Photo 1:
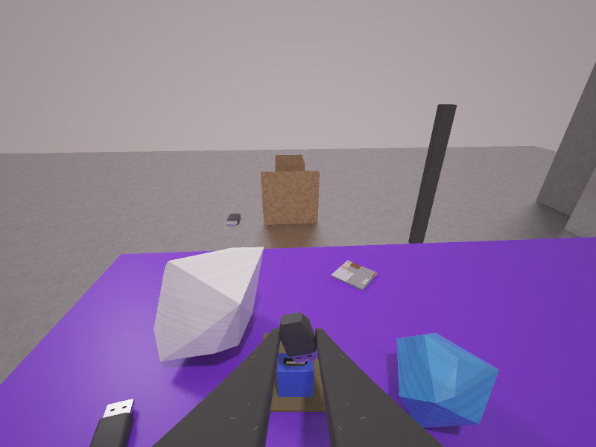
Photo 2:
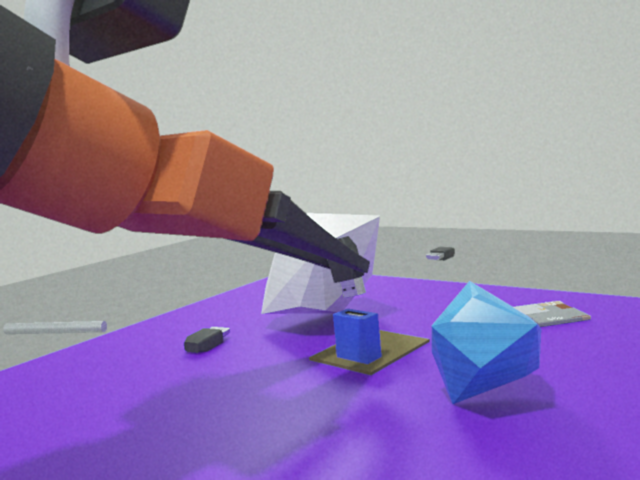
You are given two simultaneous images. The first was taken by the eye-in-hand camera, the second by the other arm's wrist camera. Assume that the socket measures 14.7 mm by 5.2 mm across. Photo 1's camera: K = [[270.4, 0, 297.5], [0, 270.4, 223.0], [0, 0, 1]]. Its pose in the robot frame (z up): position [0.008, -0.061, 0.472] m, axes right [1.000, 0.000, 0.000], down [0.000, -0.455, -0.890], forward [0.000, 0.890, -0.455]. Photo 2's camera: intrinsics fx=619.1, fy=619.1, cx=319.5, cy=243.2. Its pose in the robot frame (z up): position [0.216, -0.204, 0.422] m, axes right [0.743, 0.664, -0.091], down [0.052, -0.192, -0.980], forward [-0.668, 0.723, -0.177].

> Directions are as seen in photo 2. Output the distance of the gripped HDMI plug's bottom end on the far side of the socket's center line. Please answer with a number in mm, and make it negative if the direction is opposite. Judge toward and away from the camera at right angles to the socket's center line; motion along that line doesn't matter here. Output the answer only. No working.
-9.2

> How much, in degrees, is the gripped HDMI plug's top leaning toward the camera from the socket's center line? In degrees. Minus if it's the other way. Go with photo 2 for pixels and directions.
-10

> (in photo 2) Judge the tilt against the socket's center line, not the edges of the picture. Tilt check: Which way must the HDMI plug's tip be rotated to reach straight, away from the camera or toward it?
The tip must be rotated 10° away from the camera.
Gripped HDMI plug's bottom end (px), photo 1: (305, 358)
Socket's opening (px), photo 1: (295, 361)
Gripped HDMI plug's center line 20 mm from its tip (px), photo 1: (296, 333)
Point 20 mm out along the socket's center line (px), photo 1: (295, 338)
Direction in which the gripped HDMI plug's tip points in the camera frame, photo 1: [0.25, 0.87, 0.43]
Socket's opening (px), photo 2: (355, 313)
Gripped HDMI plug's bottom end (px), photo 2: (353, 295)
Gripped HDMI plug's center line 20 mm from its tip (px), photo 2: (343, 259)
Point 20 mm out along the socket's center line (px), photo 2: (352, 277)
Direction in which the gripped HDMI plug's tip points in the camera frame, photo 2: [0.26, 0.96, -0.01]
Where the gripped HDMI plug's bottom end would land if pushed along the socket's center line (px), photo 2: (355, 318)
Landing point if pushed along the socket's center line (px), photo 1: (305, 372)
